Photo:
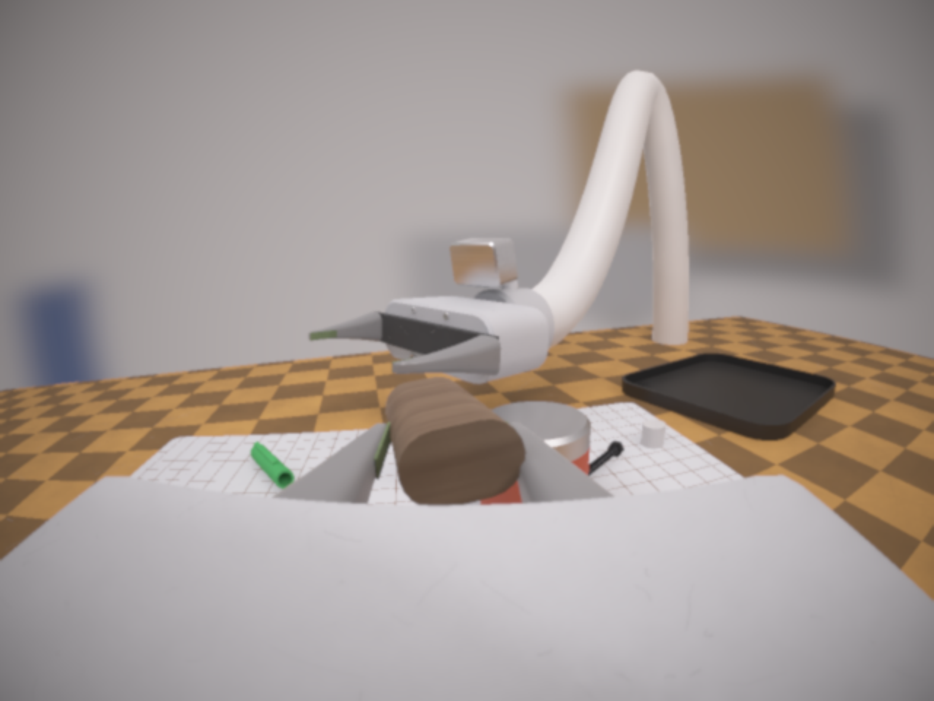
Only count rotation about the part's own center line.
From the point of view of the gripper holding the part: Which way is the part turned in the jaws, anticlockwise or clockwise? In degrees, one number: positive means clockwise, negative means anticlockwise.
-9.1
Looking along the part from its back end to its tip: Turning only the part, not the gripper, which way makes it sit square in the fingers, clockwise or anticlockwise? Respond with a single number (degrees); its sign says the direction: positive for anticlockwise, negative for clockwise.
-9.1
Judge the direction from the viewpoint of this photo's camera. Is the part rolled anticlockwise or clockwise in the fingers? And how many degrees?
Anticlockwise, 9.1°
